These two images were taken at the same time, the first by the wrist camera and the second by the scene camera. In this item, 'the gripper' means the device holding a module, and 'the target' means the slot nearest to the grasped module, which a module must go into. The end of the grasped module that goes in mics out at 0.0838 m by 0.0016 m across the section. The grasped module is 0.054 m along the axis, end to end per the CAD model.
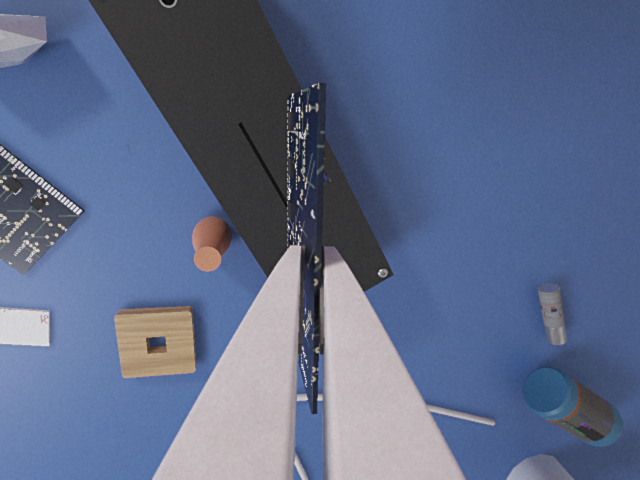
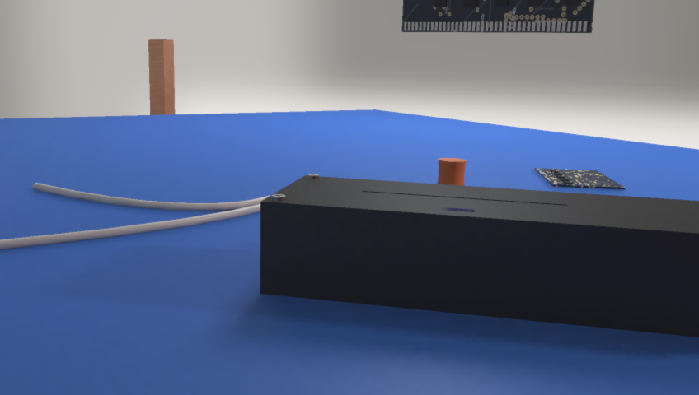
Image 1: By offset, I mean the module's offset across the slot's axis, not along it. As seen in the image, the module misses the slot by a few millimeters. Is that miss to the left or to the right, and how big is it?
To the left, 3.7 mm

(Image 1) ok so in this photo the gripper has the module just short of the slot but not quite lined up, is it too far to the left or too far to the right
too far to the left

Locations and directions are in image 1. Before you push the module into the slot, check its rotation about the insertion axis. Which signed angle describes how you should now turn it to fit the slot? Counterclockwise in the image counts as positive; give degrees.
+29°

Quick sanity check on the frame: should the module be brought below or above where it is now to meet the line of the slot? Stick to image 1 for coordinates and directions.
Below

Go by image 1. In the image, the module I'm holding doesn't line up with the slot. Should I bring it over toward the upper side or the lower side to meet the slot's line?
lower
